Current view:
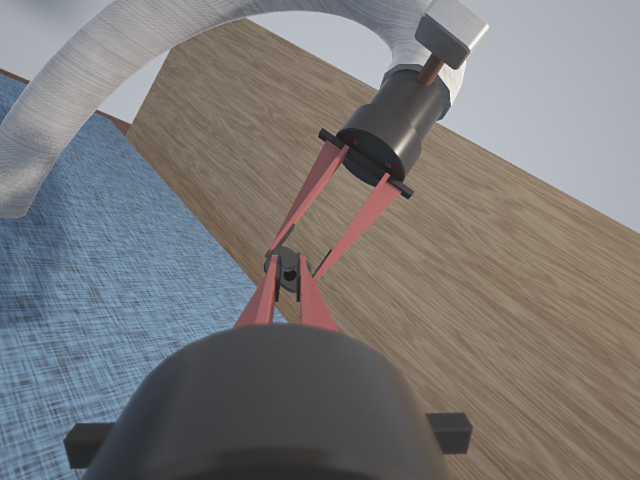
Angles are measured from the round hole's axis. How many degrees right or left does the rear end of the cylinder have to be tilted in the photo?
2° left.

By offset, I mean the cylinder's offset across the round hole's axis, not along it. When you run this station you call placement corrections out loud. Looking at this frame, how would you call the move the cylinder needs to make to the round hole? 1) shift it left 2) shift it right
2

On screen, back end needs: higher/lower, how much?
Higher, 4°

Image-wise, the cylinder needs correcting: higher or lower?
Lower

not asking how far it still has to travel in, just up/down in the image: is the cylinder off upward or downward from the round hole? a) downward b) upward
b

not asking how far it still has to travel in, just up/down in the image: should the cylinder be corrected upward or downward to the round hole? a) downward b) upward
a
